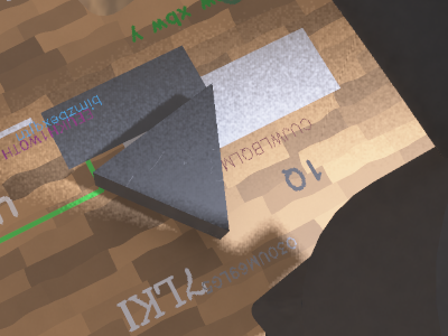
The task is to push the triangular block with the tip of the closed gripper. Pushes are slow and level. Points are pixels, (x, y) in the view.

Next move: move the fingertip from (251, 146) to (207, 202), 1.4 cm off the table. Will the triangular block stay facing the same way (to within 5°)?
No
